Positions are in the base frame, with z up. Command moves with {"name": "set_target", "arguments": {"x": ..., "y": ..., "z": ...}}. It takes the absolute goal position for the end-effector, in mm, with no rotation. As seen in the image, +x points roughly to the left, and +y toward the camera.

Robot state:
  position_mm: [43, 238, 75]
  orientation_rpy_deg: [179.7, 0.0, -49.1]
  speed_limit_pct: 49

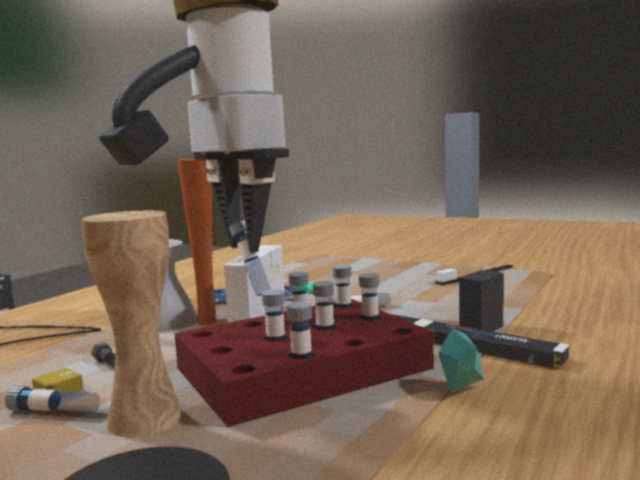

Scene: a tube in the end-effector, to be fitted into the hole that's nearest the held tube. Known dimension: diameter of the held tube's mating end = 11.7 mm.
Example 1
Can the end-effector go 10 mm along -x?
{"name": "set_target", "arguments": {"x": 33, "y": 238, "z": 75}}
